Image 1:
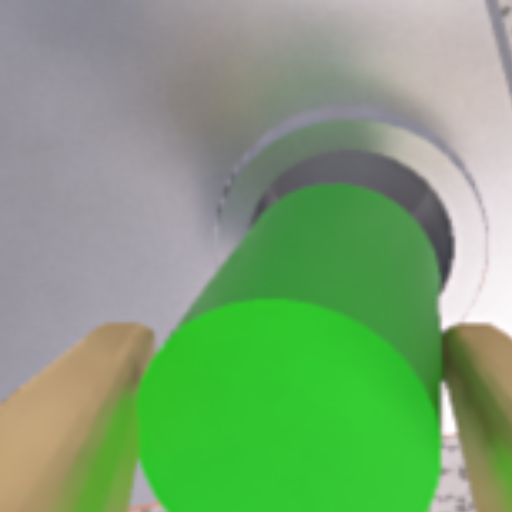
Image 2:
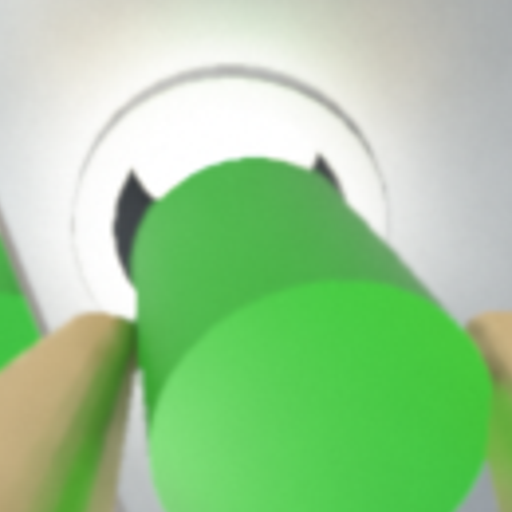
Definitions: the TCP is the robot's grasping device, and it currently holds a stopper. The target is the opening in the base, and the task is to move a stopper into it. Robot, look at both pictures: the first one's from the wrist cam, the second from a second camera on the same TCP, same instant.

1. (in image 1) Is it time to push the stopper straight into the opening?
Not yet. Swing the stopper's back end 7° right, pivoting on its leading end. Shift the stopper 2 mm right. Then guide it straight in.
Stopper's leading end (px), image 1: [338, 277]
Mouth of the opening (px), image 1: [350, 248]
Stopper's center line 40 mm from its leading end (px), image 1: [286, 436]
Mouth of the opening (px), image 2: [231, 230]
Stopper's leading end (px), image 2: [247, 263]
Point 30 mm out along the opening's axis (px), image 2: [240, 338]
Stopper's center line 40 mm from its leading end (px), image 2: [323, 434]
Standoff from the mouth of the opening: 11 mm
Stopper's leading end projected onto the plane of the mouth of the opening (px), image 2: [243, 229]
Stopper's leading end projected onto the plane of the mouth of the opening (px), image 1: [339, 248]
